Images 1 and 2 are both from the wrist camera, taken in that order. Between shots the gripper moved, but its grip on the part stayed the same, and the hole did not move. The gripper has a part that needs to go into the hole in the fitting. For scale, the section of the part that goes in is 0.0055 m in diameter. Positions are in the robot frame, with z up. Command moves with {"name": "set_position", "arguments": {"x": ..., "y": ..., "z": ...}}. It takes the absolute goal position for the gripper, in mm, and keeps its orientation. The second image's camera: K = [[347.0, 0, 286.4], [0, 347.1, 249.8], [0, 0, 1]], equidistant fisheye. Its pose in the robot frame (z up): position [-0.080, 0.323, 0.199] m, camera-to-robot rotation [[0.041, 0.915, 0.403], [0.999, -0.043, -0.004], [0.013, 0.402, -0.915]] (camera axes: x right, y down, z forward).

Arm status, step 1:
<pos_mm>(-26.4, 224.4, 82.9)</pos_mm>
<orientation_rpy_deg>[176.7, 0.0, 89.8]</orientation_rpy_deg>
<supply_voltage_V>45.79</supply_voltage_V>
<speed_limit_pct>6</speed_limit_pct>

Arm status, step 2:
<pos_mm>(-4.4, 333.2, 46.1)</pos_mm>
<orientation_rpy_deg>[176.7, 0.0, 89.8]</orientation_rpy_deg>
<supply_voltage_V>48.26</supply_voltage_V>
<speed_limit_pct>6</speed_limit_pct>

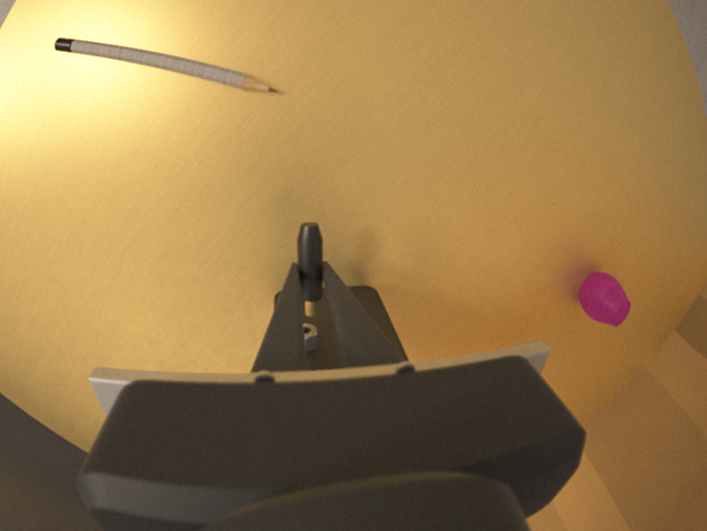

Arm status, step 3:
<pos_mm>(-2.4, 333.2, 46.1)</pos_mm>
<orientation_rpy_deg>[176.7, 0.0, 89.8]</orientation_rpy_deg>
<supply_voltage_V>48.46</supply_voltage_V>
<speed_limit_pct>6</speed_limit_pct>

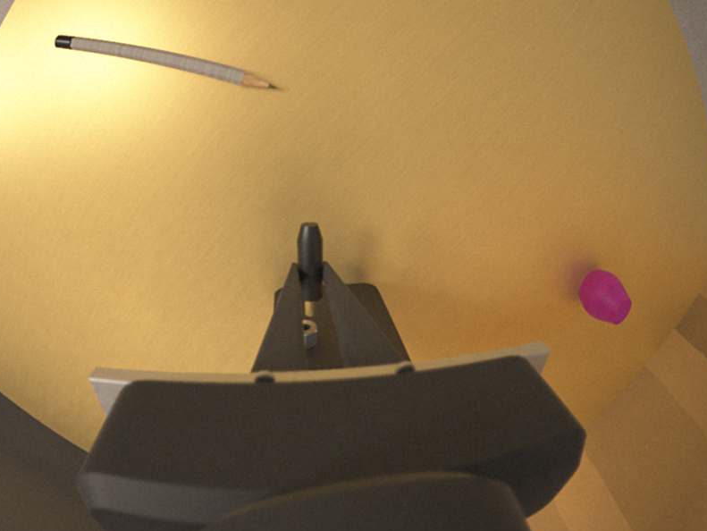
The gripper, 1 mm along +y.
{"name": "set_position", "arguments": {"x": -2.4, "y": 334.2, "z": 46.1}}
